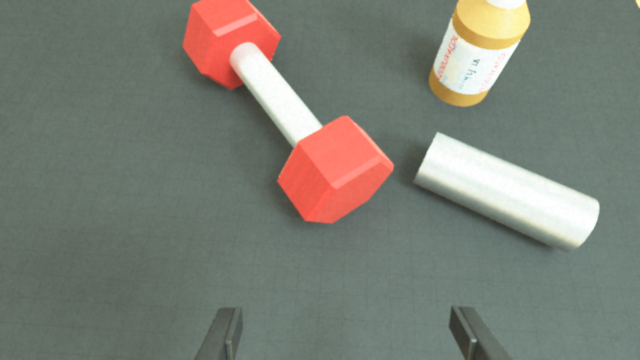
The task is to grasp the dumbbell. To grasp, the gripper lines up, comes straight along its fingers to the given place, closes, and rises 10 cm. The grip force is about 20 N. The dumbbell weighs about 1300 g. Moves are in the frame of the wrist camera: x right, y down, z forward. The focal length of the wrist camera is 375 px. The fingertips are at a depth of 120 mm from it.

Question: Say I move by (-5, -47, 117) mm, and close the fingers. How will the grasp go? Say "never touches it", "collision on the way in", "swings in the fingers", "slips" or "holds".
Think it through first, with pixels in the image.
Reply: Open fingertips: (272, 174) and (377, 174)
Their height above the table: 29 mm
Way in: a finger hits the dumbbell at (380, 172).
Answer: collision on the way in

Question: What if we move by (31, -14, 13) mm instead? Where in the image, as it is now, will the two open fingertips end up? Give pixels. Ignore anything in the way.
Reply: (338, 263) and (525, 262)

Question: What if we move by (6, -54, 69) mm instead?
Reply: (282, 158) and (413, 158)

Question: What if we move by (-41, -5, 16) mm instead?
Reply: (138, 286) and (321, 285)

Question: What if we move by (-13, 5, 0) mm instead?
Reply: (202, 331) and (409, 330)

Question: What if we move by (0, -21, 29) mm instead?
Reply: (257, 236) and (423, 236)

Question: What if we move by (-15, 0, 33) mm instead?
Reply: (223, 286) and (385, 285)

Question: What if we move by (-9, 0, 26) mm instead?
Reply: (233, 291) and (403, 291)
